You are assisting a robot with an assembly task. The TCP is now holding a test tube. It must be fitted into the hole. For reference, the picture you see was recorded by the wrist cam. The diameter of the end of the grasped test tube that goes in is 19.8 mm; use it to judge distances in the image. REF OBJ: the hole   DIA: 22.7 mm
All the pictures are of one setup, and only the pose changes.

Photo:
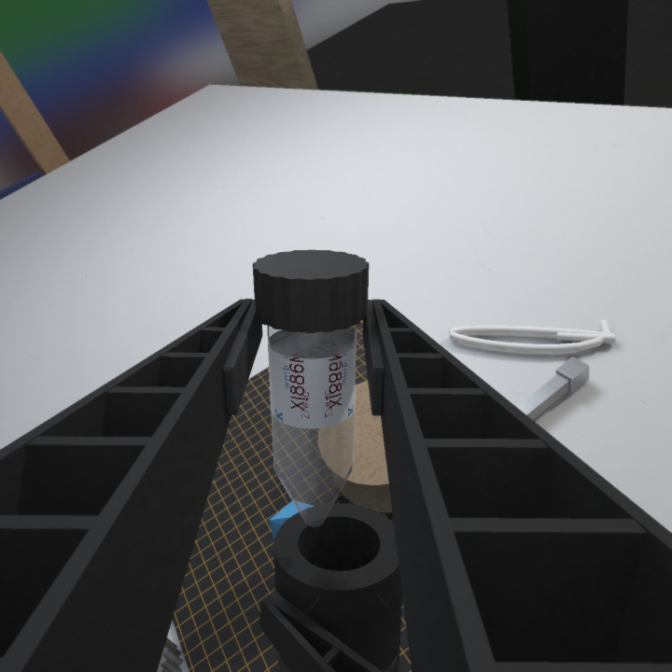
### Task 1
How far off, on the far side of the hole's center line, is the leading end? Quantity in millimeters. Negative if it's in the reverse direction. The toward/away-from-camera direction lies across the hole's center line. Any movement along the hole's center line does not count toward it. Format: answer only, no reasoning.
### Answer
-5.2

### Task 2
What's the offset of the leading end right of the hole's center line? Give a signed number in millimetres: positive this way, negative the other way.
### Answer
-6.5

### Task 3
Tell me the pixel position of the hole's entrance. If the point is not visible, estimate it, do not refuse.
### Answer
(339, 541)

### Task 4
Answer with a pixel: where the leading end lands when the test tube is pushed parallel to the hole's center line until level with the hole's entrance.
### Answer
(314, 555)

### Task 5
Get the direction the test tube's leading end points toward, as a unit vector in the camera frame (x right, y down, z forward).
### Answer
[0.00, 0.93, 0.37]

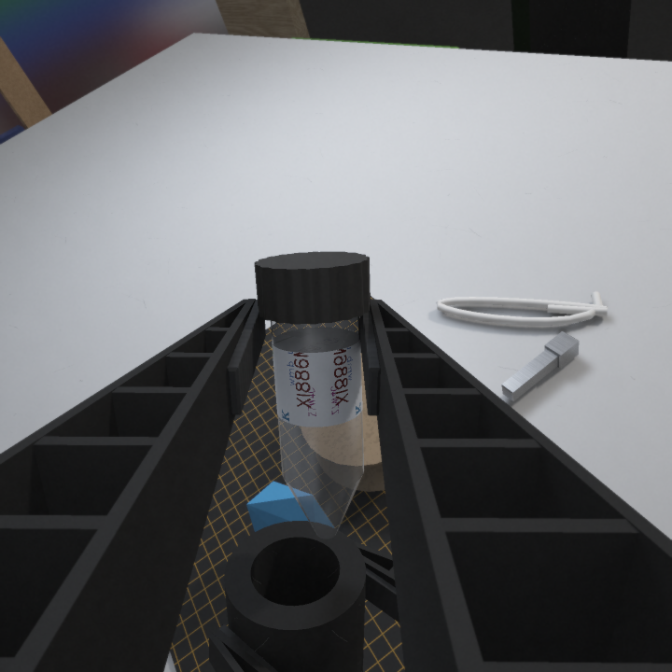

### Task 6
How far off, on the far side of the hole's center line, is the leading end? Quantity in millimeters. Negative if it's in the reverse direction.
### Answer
1.0

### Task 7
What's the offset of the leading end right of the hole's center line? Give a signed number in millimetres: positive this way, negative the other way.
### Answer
8.0

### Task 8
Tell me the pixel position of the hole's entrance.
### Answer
(295, 568)

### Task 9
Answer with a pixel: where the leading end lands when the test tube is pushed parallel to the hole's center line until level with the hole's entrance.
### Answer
(326, 564)

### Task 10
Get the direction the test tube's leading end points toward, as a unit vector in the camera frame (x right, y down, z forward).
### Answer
[0.04, 0.96, 0.28]

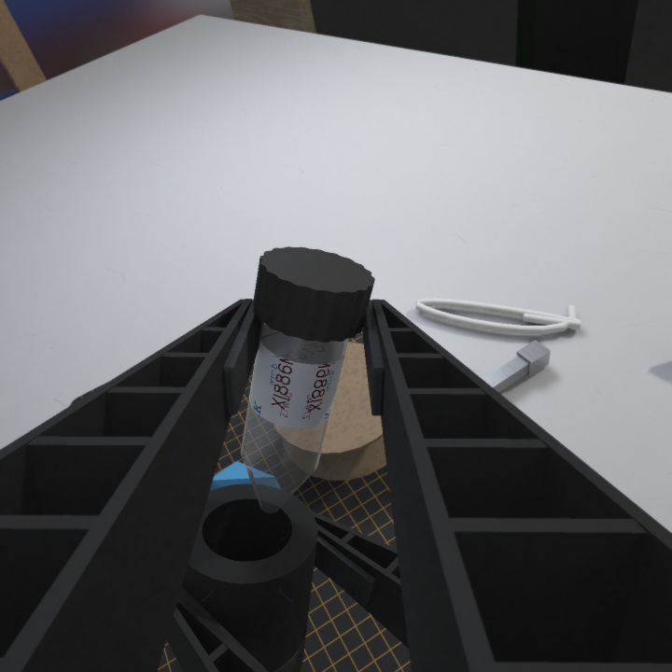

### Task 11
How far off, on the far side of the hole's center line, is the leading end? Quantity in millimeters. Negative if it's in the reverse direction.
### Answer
6.8

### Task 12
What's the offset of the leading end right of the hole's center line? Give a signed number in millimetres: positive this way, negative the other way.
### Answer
5.3

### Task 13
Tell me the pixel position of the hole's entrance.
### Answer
(247, 527)

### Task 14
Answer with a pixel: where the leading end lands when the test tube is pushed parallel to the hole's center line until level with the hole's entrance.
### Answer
(269, 510)

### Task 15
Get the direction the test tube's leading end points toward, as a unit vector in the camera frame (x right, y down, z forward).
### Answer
[-0.20, 0.87, 0.44]

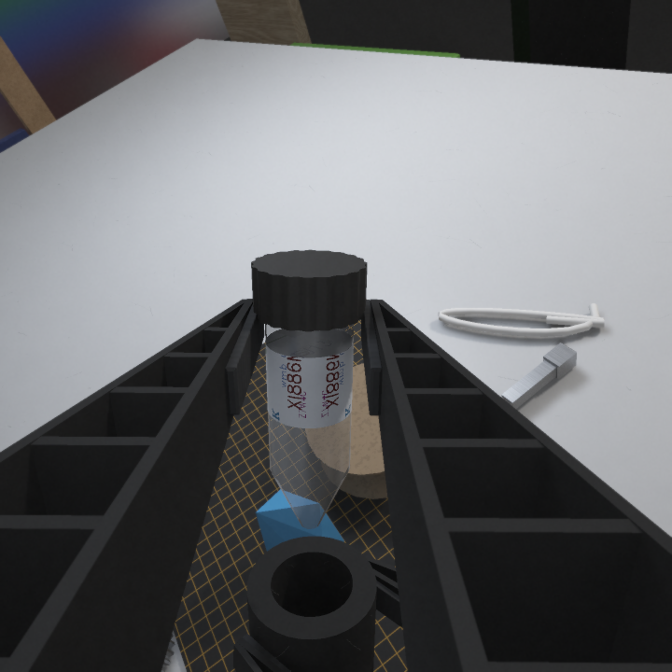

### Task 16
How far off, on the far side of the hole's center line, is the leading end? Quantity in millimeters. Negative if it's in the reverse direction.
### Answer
-2.0

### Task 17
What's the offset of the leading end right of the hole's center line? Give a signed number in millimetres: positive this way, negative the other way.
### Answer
-0.2

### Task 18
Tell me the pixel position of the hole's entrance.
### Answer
(311, 582)

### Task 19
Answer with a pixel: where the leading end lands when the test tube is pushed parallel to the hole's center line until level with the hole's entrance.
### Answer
(311, 588)

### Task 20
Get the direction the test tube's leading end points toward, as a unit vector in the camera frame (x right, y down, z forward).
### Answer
[-0.01, 0.93, 0.36]

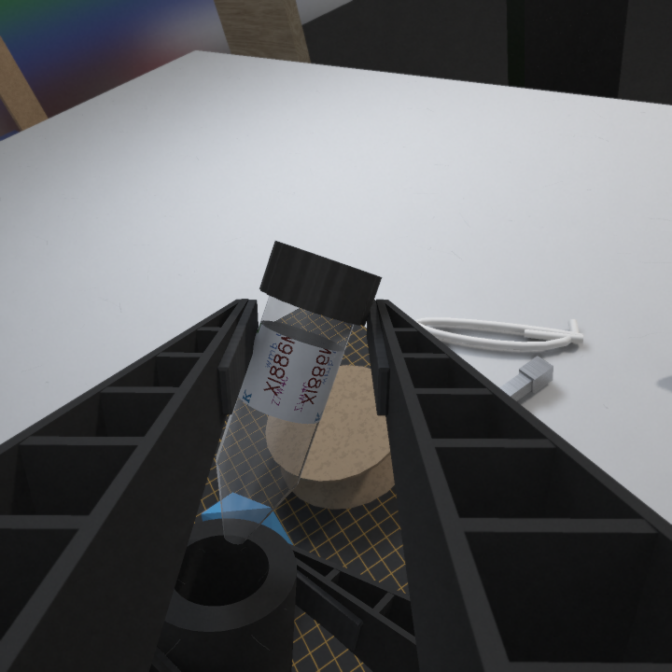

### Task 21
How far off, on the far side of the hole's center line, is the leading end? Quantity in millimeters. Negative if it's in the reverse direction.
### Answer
1.7

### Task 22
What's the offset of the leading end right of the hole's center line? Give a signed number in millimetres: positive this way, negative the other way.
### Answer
3.1

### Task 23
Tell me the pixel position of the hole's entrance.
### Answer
(220, 567)

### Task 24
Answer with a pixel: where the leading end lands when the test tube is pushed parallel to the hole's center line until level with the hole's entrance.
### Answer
(234, 561)

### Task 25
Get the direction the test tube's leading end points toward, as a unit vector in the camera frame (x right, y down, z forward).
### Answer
[-0.32, 0.94, 0.12]

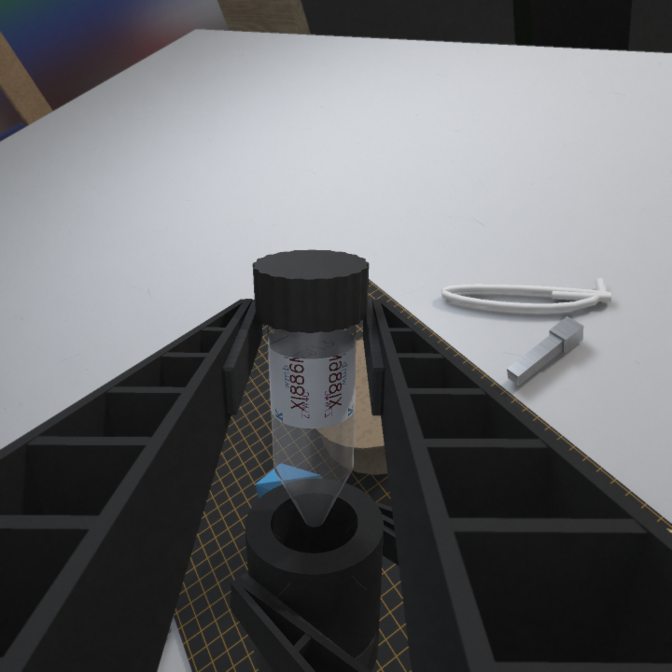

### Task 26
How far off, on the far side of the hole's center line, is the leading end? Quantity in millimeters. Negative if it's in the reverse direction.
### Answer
0.0

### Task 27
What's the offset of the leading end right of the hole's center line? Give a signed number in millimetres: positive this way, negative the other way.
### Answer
0.0

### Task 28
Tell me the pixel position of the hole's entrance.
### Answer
(314, 520)

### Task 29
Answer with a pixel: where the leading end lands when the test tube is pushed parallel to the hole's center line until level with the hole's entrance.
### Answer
(314, 520)

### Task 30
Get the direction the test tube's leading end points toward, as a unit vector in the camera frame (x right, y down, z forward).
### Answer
[0.00, 0.93, 0.37]

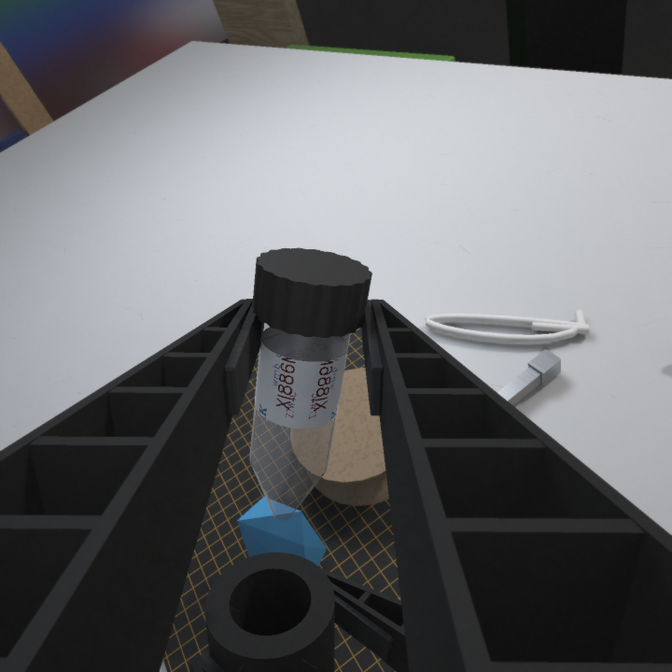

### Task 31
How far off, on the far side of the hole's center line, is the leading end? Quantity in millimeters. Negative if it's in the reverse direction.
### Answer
1.8

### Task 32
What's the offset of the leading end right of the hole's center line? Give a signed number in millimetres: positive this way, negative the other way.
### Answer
4.3

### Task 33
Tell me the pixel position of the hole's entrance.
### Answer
(270, 599)

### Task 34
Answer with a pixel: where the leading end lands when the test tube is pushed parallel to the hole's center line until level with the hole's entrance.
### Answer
(285, 593)

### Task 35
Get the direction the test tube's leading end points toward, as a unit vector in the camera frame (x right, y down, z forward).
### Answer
[-0.14, 0.90, 0.41]

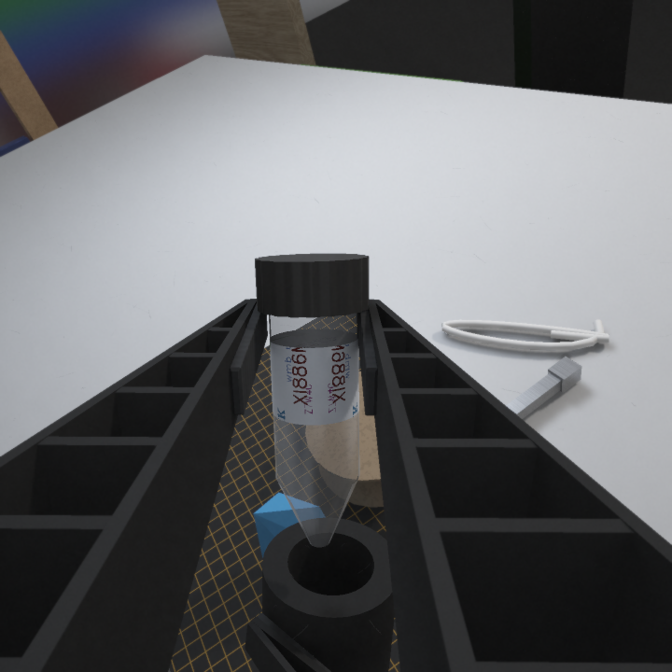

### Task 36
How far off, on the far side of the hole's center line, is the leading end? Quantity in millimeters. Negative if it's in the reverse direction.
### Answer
-7.1

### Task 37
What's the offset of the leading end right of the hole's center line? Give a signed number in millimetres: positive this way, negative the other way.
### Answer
-3.1

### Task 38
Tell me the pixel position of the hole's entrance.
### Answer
(331, 561)

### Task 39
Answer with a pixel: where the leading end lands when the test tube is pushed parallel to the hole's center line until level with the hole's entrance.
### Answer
(317, 581)

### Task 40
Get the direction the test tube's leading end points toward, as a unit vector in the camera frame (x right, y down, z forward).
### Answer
[0.02, 0.98, 0.21]
